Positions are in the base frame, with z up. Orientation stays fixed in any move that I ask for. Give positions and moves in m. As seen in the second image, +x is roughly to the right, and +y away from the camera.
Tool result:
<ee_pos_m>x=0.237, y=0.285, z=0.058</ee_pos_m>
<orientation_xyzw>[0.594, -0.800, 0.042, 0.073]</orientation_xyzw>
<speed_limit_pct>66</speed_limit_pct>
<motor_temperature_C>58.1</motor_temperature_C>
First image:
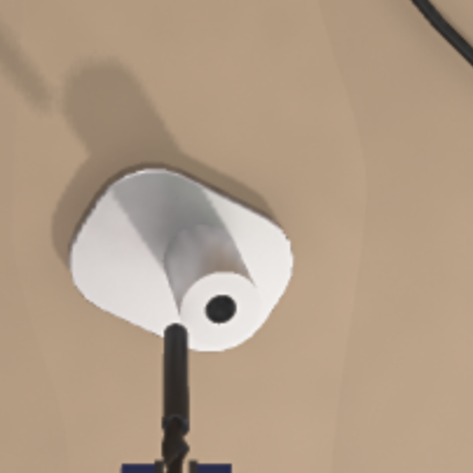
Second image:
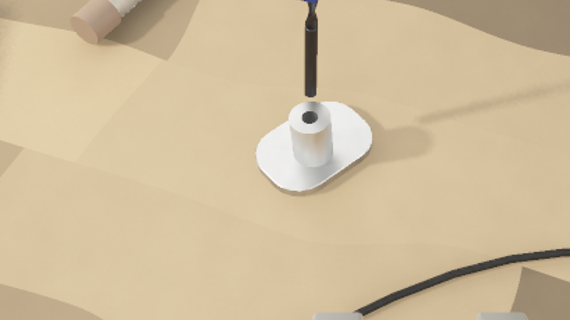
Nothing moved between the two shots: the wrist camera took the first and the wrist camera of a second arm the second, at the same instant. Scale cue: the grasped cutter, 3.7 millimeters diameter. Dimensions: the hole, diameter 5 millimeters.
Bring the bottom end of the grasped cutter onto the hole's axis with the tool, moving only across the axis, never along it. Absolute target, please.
x=0.237, y=0.277, z=0.058
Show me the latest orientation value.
[0.594, -0.800, 0.042, 0.073]
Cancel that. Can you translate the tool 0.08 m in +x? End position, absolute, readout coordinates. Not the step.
x=0.317, y=0.285, z=0.058
